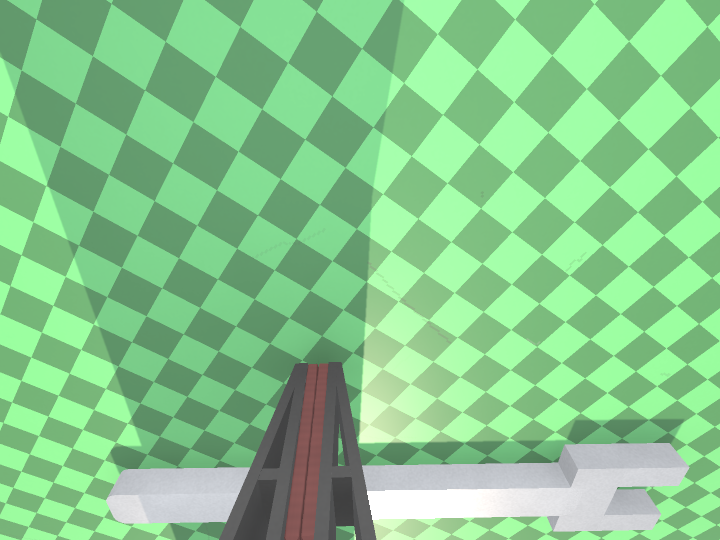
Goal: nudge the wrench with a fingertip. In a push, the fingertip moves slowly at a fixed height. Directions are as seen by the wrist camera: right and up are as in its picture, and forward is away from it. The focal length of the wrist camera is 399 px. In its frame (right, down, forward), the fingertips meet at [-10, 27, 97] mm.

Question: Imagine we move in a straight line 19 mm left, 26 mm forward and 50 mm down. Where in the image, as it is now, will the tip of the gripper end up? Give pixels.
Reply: [266, 519]

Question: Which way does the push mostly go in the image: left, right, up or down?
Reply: down

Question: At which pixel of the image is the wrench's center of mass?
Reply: [417, 491]

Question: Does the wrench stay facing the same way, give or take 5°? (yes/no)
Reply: no

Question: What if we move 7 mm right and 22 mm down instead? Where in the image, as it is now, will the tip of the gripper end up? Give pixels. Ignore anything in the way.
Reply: [347, 468]

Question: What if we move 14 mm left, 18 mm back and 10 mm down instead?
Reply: [239, 455]

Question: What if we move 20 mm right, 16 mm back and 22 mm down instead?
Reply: [409, 507]

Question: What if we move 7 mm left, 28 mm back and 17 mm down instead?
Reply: [266, 521]
